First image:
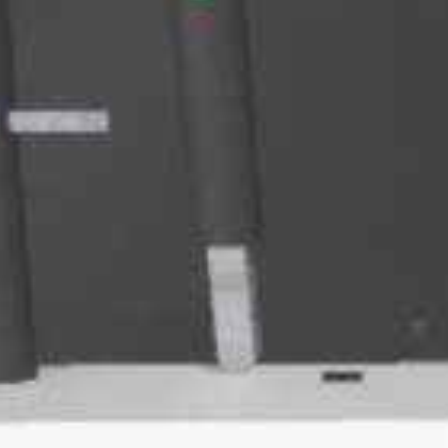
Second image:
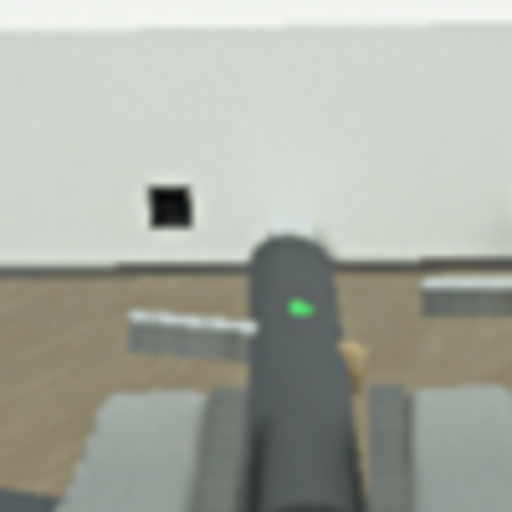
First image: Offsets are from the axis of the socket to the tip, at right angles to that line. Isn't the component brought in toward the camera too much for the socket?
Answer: No
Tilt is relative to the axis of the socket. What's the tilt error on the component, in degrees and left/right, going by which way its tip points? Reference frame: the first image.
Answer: 3° right
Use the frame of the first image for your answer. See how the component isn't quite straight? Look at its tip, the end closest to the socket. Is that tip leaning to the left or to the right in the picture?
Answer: Right
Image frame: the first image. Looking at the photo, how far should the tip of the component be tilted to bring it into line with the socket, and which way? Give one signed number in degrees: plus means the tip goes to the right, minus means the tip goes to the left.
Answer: -3°
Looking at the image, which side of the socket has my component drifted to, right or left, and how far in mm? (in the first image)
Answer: Left, 10.0 mm
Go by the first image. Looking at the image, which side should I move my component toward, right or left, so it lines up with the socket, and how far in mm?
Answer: Right, 10.0 mm
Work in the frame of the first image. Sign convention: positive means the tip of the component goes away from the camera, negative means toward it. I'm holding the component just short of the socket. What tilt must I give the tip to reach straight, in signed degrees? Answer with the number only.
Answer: -5
